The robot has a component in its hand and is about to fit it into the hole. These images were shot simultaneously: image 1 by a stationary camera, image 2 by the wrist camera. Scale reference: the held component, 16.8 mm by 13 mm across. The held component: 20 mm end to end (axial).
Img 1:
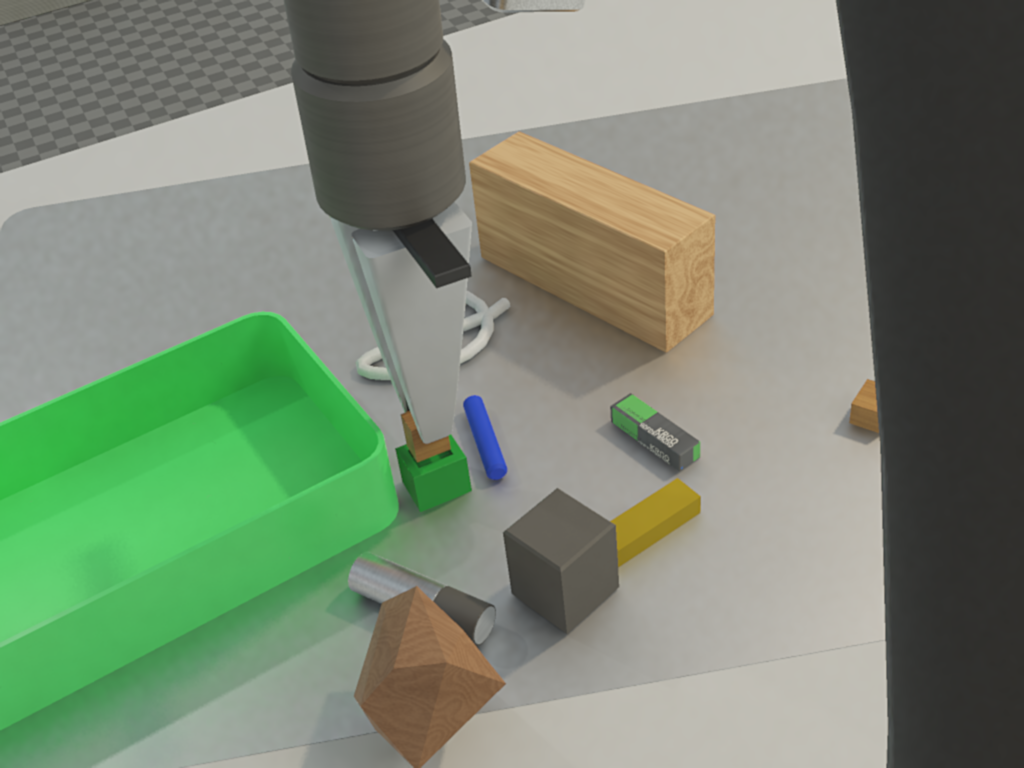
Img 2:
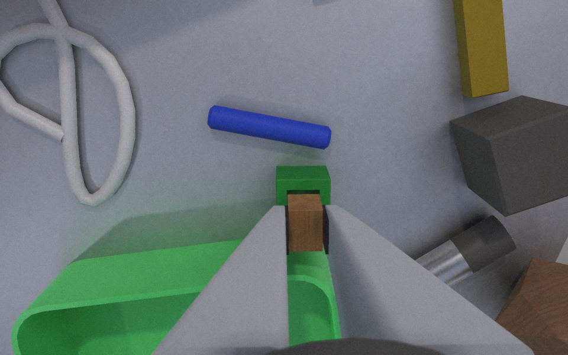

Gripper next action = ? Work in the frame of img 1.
It's lined up and straight, so slide it straight in.
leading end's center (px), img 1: (428, 447)
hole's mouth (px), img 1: (430, 452)
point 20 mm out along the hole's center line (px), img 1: (424, 421)
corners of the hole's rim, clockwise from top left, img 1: (407, 450), (441, 436), (453, 454), (418, 468)
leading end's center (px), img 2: (303, 213)
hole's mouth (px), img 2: (303, 209)
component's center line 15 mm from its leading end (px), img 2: (305, 226)
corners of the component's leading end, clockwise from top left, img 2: (287, 194), (319, 193), (318, 232), (287, 232)
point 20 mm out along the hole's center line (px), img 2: (305, 227)
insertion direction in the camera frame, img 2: [-0.01, -0.27, 0.96]
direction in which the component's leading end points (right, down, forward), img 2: [-0.01, -0.27, 0.96]
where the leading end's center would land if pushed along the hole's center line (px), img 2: (303, 210)
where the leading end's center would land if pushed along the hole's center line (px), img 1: (429, 452)
